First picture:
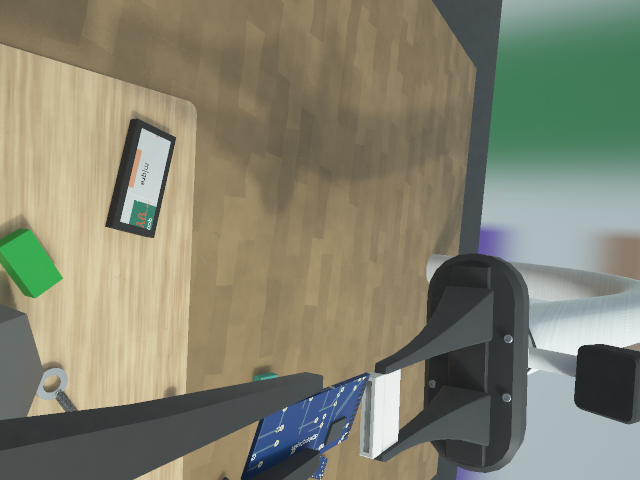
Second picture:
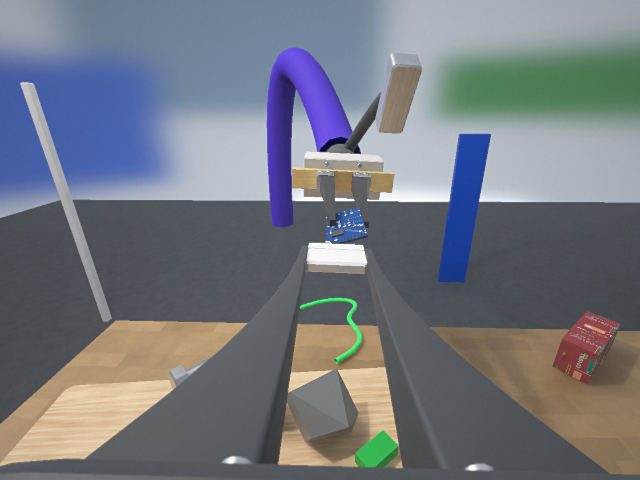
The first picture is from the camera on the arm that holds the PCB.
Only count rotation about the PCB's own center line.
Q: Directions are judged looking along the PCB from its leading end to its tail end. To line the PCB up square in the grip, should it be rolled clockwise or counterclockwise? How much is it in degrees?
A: Clockwise, 18 degrees
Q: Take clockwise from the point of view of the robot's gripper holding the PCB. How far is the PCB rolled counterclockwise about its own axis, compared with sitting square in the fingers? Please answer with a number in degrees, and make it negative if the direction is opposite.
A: -18
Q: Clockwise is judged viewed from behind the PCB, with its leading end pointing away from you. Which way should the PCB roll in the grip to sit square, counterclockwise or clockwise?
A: Counterclockwise
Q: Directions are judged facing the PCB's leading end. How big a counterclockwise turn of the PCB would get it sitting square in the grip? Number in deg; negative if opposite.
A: -18
